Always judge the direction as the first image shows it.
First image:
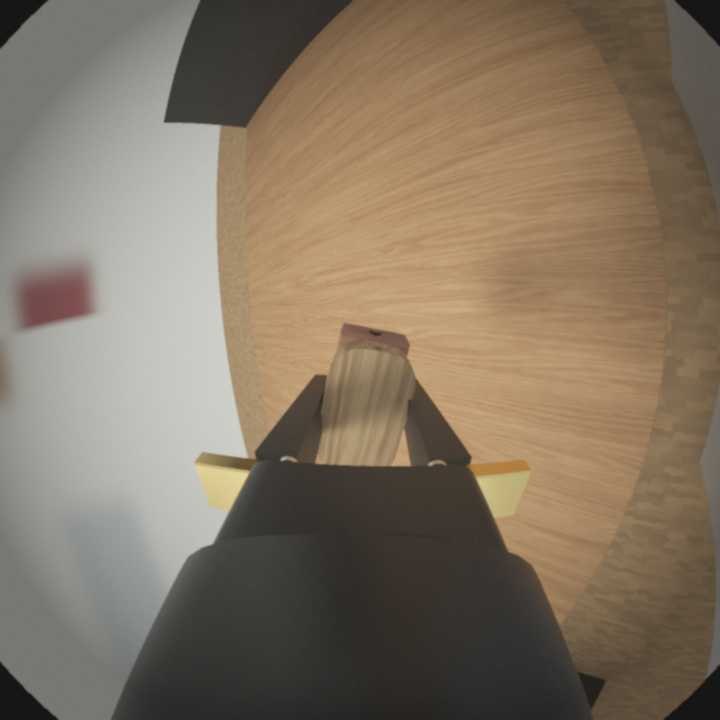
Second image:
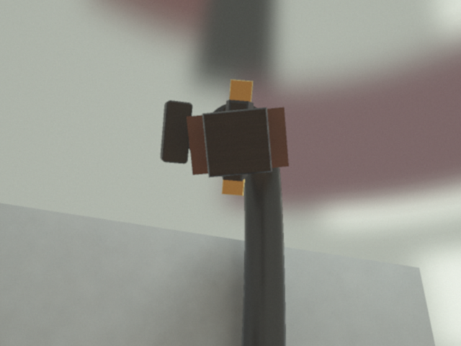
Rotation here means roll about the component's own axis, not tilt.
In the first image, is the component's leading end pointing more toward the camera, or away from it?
away
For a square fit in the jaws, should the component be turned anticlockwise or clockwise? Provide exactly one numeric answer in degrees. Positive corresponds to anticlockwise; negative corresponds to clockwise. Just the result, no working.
10
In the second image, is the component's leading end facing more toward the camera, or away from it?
toward
